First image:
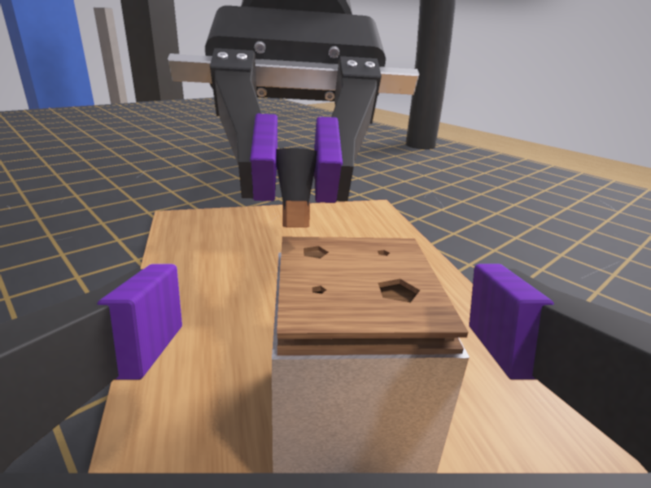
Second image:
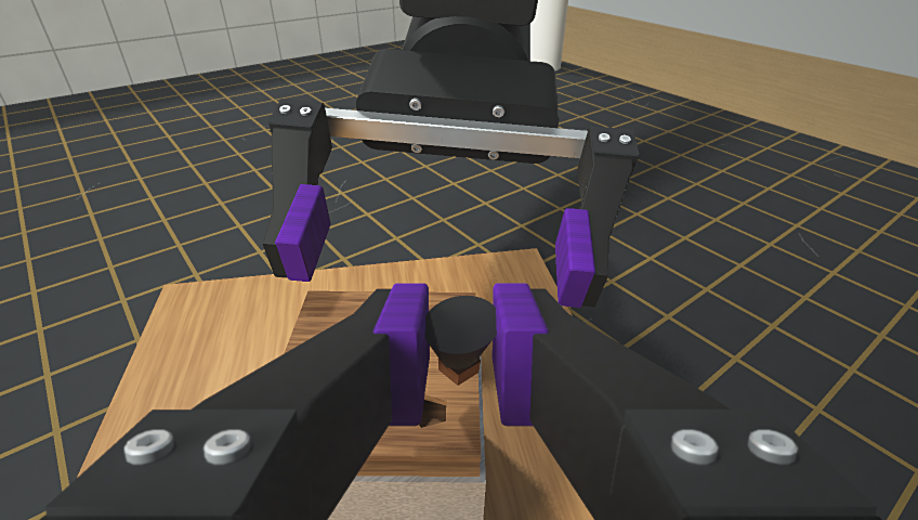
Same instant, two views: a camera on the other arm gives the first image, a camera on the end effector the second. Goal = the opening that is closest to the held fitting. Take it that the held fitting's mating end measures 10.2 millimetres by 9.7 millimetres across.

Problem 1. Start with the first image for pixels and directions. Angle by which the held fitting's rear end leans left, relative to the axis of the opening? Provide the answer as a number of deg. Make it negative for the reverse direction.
2

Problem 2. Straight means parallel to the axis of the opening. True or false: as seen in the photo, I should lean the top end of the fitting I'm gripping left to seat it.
False

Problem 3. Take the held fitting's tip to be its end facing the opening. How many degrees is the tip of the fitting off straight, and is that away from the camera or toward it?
24°, toward the camera

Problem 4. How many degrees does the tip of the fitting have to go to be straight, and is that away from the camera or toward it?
24°, away from the camera

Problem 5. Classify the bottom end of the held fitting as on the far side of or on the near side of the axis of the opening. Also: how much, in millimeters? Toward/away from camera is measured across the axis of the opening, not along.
Near side, 4.6 mm

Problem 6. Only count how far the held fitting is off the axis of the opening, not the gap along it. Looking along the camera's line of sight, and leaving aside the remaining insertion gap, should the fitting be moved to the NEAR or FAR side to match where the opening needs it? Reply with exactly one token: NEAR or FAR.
FAR

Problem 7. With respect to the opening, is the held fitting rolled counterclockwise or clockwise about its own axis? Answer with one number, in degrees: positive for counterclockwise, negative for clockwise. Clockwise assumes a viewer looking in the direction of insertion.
15
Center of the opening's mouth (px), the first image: (315, 252)
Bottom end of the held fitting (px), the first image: (295, 227)
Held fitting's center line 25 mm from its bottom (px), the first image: (296, 159)
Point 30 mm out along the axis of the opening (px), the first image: (318, 179)
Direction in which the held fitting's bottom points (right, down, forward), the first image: [-0.01, 1.00, 0.06]
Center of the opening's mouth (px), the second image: (428, 410)
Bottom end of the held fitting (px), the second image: (459, 365)
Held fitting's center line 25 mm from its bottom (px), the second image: (461, 329)
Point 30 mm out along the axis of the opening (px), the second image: (425, 327)
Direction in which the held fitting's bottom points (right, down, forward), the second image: [-0.02, 0.50, 0.87]
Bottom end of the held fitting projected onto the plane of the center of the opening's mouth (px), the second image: (458, 397)
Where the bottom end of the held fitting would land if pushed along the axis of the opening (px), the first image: (295, 257)
